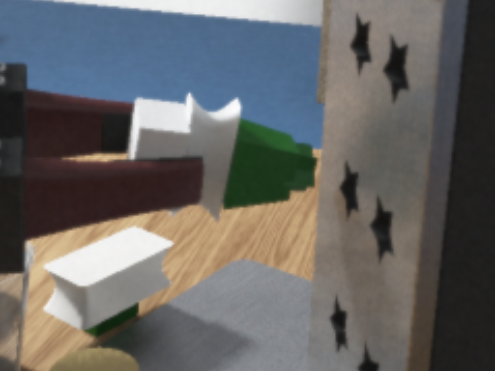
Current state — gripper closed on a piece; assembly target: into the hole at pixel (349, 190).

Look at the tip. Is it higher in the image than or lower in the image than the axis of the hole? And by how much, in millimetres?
7.0 mm higher
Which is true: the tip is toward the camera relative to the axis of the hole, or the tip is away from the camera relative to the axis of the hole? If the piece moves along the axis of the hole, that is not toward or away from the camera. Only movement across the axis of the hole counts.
Away
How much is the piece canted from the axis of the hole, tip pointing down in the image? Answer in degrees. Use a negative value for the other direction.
8
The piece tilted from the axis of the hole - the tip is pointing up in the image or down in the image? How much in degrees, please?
8 degrees down
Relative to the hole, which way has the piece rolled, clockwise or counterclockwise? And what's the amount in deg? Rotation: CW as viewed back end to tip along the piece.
6 degrees clockwise
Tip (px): (310, 169)
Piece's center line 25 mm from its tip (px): (233, 161)
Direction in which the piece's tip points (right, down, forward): [0.95, 0.13, 0.27]
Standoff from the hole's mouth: 7.6 mm
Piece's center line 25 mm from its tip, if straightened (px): (233, 173)
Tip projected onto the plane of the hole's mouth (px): (333, 168)
